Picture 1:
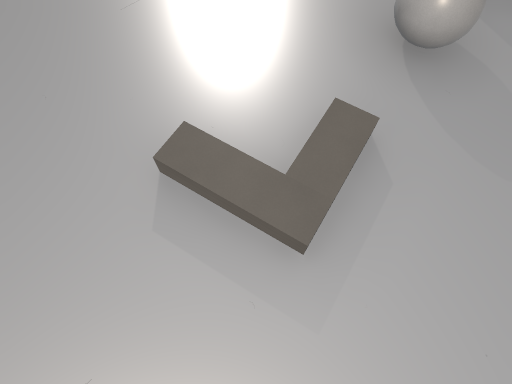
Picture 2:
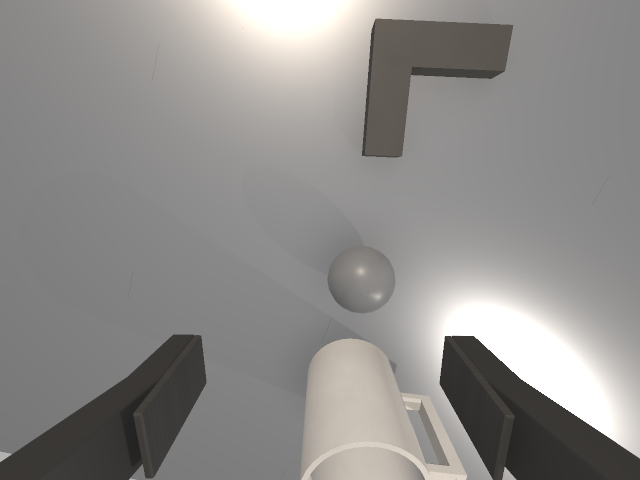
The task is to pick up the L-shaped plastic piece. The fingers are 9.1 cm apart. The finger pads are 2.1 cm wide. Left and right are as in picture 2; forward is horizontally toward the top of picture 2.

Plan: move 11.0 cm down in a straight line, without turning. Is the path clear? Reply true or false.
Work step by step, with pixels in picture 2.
Path of the gripper's tip: (322, 359) to (322, 266)
Height above the table: 13.1 cm to 2.2 cm
After 8.7 cm, a finger hits the ball at (388, 289).
Answer: false
